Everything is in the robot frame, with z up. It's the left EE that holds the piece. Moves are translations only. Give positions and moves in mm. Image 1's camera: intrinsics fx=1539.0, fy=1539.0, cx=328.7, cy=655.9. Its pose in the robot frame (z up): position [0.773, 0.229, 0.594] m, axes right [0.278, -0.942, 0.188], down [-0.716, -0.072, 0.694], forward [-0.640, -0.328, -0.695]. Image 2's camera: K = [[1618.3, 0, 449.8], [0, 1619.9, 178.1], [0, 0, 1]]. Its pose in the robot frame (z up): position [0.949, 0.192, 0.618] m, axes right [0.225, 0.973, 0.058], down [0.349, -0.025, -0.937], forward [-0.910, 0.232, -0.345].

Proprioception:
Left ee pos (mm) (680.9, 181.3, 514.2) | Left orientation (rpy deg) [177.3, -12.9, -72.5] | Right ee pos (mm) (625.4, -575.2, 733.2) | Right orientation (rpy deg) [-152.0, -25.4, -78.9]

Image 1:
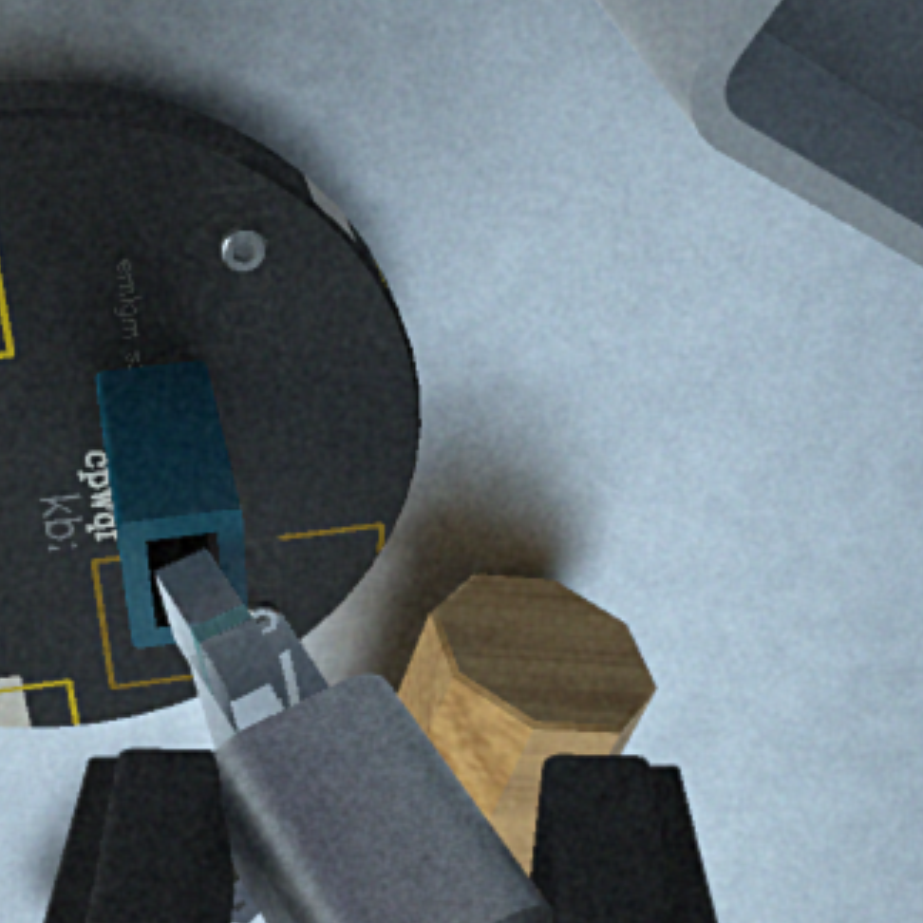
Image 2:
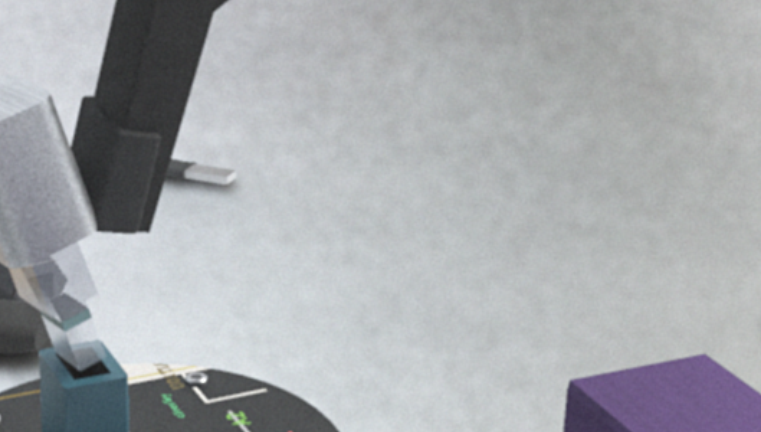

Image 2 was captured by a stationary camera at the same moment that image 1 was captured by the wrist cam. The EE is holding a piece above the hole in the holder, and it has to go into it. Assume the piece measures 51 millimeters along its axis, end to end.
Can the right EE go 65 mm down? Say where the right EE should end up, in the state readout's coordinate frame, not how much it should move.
(625.4, -575.2, 668.2)

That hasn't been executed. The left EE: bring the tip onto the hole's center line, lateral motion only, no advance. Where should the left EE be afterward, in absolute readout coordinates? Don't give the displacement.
(681.2, 181.5, 514.2)
